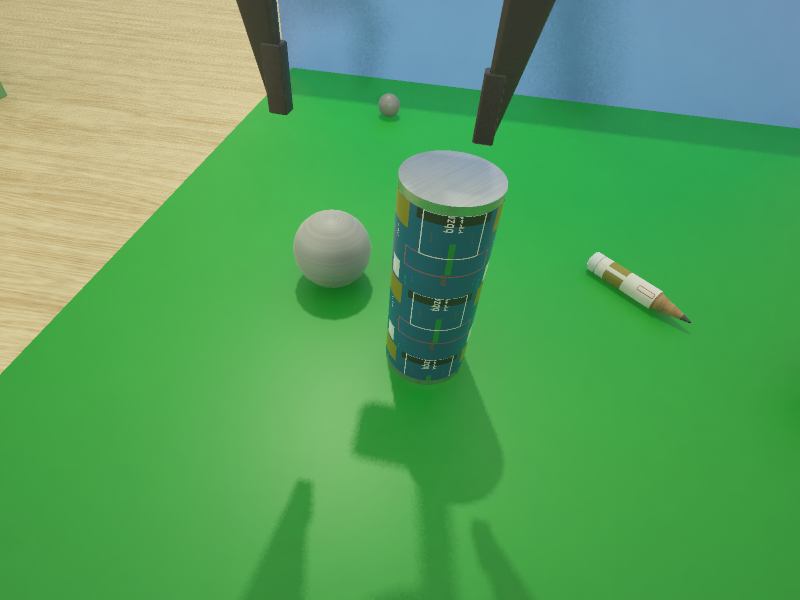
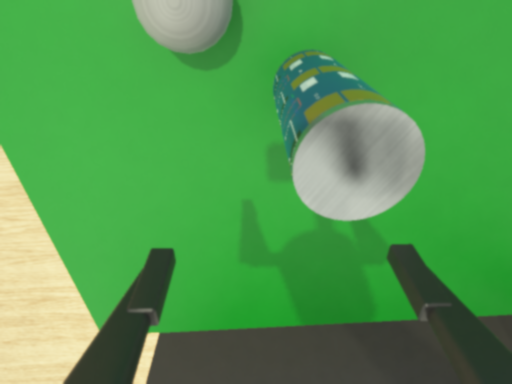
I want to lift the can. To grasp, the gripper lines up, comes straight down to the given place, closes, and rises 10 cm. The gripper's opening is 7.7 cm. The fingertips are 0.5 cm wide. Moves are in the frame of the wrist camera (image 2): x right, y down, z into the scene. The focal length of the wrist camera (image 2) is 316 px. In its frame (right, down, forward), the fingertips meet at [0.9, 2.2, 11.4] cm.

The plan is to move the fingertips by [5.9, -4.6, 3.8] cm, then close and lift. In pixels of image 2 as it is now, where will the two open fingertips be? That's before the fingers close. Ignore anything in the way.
[317, 143] and [476, 140]

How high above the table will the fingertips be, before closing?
10.7 cm

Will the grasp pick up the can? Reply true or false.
false
